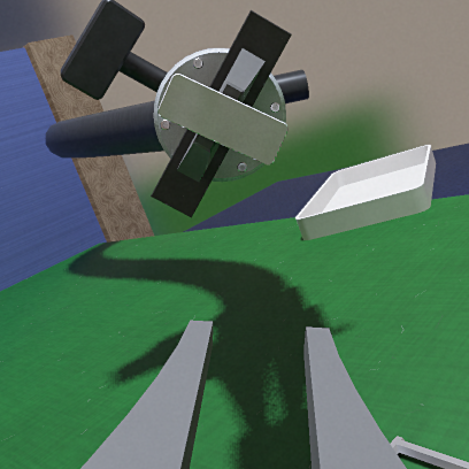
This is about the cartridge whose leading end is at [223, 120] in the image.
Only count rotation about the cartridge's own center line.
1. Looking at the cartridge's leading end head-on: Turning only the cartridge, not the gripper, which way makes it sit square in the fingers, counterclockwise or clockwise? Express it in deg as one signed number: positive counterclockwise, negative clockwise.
-4
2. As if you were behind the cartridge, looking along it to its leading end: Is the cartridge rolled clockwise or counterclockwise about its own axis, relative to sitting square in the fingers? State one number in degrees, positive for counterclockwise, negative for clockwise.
-4
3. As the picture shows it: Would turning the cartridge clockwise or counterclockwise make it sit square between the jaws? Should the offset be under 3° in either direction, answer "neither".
clockwise
